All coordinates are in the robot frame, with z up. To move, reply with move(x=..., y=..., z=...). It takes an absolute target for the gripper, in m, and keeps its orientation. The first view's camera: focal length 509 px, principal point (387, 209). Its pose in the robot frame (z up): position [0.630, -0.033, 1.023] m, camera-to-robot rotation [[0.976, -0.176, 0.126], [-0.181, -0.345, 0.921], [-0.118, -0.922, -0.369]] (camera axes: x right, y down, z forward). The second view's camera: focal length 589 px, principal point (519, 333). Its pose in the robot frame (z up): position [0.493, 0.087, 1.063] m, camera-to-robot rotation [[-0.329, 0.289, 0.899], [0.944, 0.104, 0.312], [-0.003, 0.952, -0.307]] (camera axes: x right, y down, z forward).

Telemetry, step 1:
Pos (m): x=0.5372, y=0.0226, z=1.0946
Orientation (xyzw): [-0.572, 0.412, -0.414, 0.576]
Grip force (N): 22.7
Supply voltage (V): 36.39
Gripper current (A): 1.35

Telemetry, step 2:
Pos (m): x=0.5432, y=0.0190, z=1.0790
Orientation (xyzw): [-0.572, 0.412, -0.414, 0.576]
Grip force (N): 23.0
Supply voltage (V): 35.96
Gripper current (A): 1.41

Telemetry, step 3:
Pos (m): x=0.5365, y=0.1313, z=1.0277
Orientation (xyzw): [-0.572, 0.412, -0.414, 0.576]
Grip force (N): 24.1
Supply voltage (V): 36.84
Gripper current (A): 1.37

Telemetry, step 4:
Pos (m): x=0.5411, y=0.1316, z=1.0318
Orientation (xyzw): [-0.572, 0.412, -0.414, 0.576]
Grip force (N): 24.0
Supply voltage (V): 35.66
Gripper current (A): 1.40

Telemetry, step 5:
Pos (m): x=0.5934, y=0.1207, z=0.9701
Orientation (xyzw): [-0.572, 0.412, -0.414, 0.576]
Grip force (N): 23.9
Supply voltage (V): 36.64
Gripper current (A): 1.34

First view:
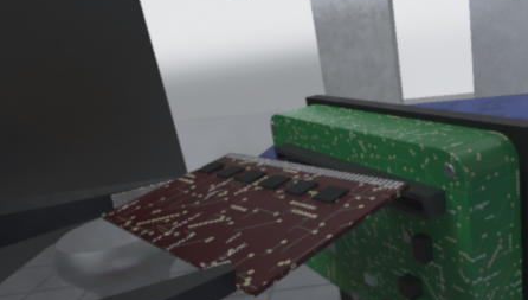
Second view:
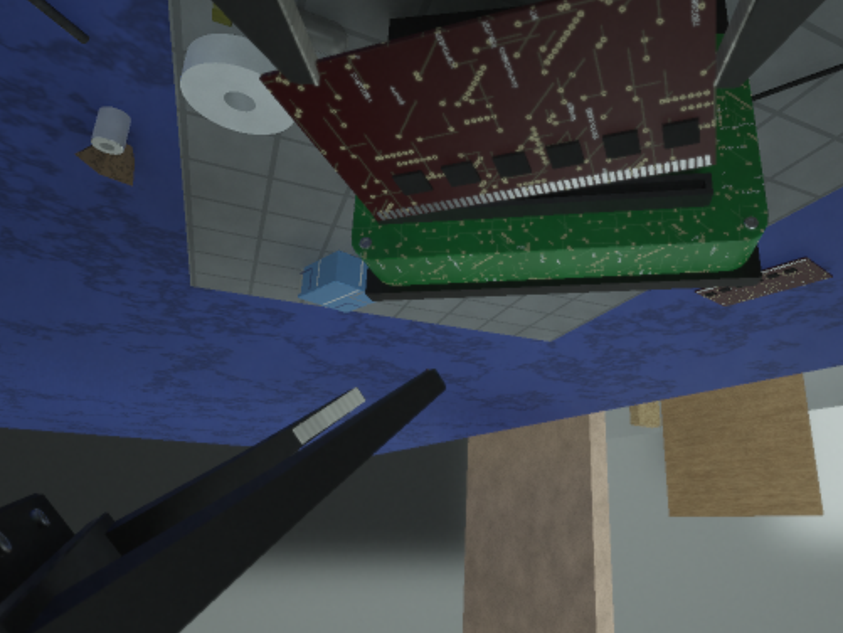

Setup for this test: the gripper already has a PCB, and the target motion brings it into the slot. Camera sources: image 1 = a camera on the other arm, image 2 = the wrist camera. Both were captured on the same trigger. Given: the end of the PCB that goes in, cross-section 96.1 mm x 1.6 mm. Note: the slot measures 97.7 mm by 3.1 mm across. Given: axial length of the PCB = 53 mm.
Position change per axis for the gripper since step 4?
x=0.0523, y=-0.0109, z=-0.0617
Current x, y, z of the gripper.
x=0.5934, y=0.1207, z=0.9701
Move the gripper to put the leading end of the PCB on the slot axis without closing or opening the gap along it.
move(x=0.5935, y=0.1206, z=0.9636)
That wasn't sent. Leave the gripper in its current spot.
move(x=0.5934, y=0.1207, z=0.9701)
